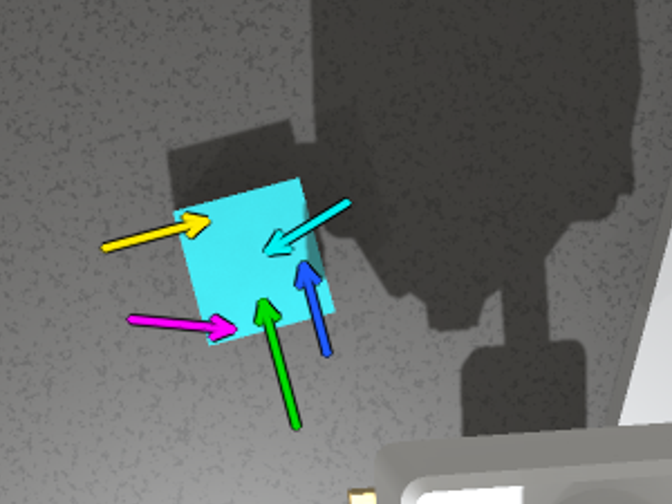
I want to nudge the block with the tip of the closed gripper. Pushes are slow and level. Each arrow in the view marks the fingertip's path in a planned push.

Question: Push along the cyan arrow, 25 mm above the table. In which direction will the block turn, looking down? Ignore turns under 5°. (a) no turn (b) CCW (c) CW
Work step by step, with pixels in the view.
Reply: The push goes from (347, 202) to (269, 250).
In the view, it goes mostly left.
The center of mass is at (252, 260).
The push's line passes through the center of mass.
Pushing left, through the center of mass, slides it with almost no turn.
Answer: a
